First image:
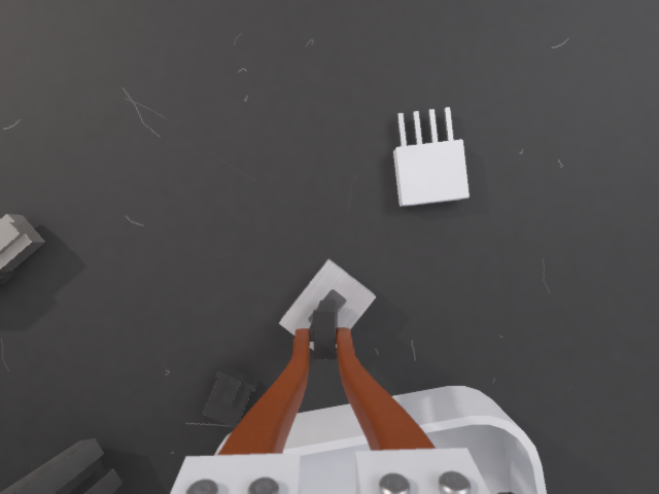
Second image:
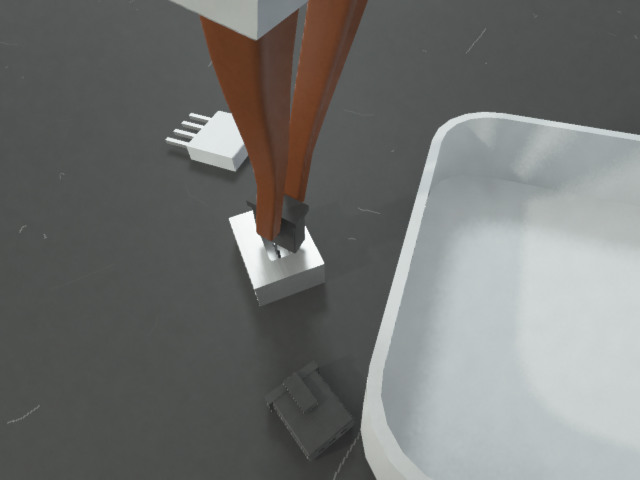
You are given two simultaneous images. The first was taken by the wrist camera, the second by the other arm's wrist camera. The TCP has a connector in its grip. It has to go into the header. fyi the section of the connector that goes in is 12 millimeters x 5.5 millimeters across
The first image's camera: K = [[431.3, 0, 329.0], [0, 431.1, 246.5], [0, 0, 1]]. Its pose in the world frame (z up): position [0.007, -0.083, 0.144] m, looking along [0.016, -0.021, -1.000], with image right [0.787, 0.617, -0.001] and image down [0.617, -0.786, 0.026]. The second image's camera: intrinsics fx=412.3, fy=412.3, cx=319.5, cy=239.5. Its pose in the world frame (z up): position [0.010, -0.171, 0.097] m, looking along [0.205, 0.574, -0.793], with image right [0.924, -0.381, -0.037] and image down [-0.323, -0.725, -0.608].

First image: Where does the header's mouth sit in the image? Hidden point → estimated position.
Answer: (327, 310)

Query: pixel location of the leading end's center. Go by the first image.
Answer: (328, 318)

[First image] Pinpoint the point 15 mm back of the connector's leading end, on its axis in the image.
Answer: (324, 335)

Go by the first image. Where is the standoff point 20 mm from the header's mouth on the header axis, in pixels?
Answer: (327, 323)

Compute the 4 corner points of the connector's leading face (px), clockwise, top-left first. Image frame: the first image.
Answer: (319, 299), (337, 300), (337, 337), (320, 337)

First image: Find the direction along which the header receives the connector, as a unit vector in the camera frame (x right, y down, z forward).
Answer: [0.00, -0.03, 1.00]

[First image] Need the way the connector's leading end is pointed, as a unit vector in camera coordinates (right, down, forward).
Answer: [0.08, -0.14, 0.99]

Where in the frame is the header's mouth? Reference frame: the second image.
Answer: (274, 239)

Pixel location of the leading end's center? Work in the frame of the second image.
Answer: (281, 236)

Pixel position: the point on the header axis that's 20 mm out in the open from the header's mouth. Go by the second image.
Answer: (263, 187)

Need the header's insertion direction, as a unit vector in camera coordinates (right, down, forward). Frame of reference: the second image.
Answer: [0.04, 0.61, 0.79]

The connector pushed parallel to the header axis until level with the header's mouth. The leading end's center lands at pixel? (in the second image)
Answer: (282, 241)

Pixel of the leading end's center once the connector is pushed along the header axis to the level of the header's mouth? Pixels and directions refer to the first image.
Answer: (328, 317)

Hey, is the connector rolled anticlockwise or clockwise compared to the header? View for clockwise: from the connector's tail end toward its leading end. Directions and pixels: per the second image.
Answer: anticlockwise

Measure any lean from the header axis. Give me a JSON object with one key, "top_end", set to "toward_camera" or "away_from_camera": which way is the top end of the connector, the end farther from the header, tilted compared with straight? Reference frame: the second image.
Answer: {"top_end": "toward_camera"}

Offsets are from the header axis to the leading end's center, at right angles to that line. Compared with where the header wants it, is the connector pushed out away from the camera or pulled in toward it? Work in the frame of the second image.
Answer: Pulled in
